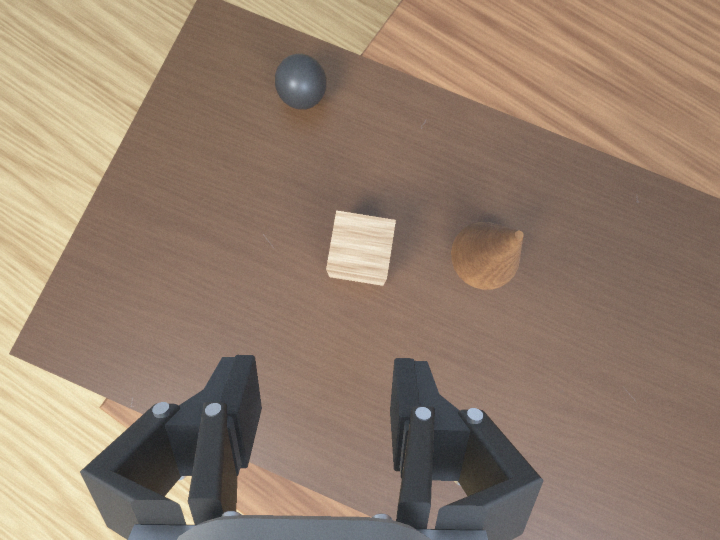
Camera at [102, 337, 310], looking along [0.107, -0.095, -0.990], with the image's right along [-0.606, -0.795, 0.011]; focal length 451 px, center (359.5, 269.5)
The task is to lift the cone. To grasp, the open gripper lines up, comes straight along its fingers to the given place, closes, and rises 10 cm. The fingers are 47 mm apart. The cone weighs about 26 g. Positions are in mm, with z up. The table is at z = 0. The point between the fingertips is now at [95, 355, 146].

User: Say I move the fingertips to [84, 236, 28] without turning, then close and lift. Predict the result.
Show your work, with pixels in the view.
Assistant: Open fingertips: [461, 260] and [535, 261]
Their height above the table: 28 mm
Way in: clear.
The fingers overlap it by 14 mm from their tips.
Width at the pads: 25 mm
Once gripped, the pads press on it about 25° from head-on.
Weight: about 26 g
Center of mass: [493, 250]
The pads can hold that.
Answer: It's held firmly, and lifts cleanly.
